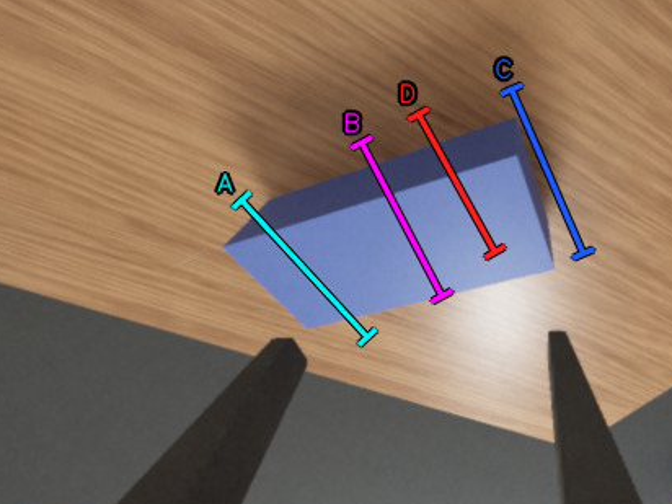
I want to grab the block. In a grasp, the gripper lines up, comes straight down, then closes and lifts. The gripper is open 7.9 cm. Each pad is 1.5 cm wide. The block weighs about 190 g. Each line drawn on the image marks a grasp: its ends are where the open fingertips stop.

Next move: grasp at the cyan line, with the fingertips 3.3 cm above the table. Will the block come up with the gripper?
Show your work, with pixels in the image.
Open fingertips: (241, 200) and (367, 337)
Way in: clear.
The fingers overlap it by 0.3 cm from their tips.
Width at the pads: 4.9 cm
Once gripped, the pads press on it head-on.
Weight: about 190 g
Center of mass: (402, 232), 3.8 cm horizontally from the middle of where it's gripped
The pads can hold that.
Answer: Yes.
